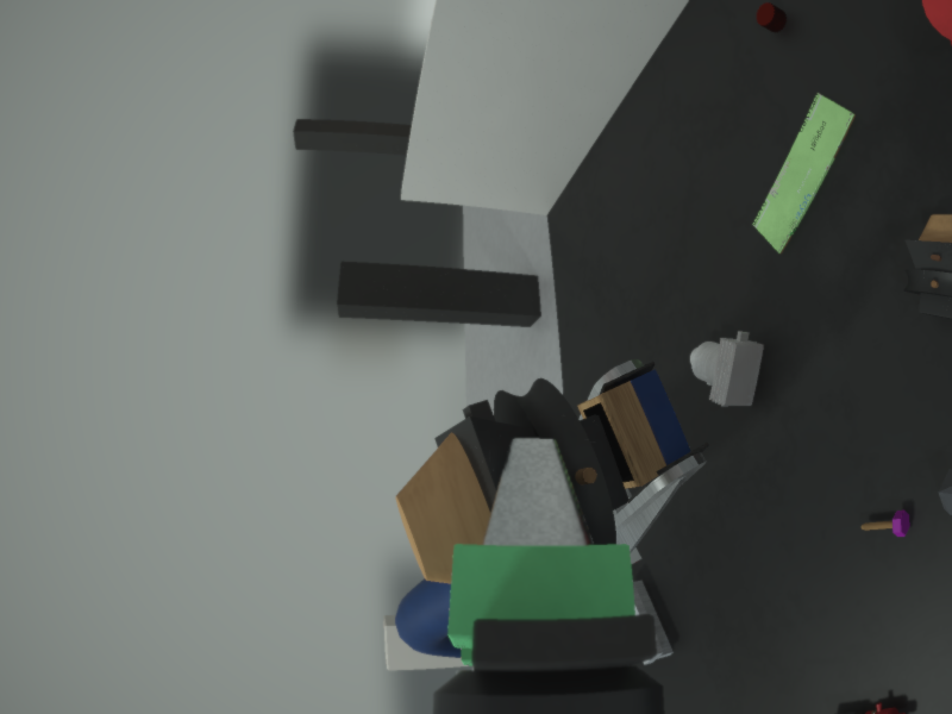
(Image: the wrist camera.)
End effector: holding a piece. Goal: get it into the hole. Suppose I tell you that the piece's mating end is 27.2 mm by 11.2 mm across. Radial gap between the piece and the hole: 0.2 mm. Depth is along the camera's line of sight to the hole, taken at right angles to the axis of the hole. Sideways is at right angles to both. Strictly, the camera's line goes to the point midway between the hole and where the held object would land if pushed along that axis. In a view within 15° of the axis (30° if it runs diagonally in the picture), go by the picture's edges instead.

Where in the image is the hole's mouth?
x=608, y=444
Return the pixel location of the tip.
x=603, y=460
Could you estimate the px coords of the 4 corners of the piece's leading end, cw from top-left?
x=579, y=422, x=598, y=415, x=628, y=499, x=608, y=501
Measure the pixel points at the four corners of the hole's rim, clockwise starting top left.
x=582, y=410, x=600, y=402, x=634, y=480, x=614, y=484
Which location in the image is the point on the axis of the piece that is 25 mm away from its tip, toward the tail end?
x=532, y=491
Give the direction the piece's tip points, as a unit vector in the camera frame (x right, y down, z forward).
[0.89, -0.23, 0.40]
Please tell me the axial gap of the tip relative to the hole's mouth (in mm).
11.6
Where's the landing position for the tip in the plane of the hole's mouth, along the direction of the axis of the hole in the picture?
x=631, y=444
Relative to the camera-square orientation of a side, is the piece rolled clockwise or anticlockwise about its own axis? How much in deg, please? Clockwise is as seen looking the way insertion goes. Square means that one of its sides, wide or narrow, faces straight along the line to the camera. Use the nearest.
7° clockwise
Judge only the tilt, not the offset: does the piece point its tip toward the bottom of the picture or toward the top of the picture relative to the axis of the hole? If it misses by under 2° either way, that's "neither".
Down
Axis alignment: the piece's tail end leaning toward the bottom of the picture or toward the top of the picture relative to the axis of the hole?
Up
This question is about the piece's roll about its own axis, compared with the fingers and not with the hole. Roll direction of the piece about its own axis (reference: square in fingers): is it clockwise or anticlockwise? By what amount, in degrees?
28° clockwise
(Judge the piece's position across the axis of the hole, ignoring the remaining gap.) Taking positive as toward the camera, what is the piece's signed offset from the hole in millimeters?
+11.3 mm
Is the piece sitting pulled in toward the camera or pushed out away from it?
Pulled in toward the camera, 11.3 mm.
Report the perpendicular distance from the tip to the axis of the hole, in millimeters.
11.8
